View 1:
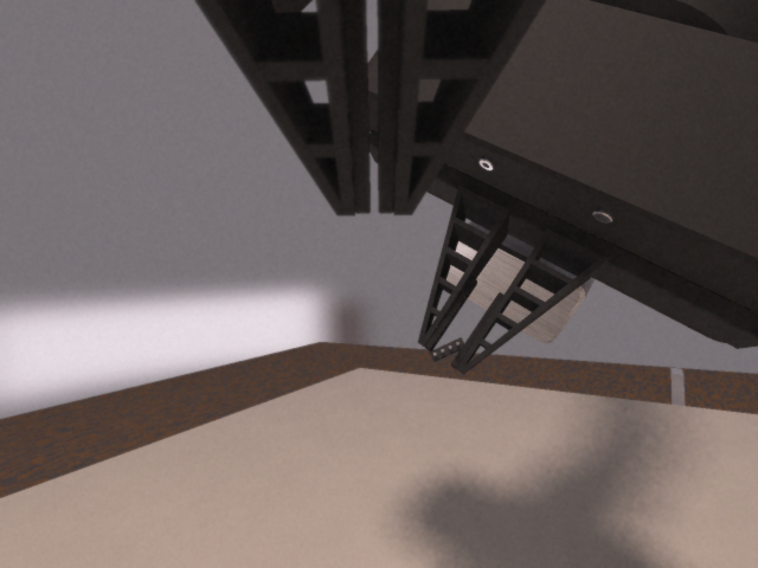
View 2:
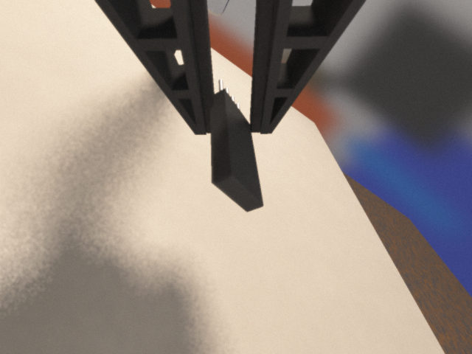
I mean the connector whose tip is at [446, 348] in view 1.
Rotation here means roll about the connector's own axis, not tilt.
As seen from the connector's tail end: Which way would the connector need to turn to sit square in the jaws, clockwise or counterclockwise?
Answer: Clockwise
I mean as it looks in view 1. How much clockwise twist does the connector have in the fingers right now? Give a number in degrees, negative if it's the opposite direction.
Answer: 30
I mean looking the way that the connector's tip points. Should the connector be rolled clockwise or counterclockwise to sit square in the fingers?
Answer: Clockwise
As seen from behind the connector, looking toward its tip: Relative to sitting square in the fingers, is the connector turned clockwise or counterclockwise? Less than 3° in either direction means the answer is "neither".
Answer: Counterclockwise
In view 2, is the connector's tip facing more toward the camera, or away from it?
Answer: Away
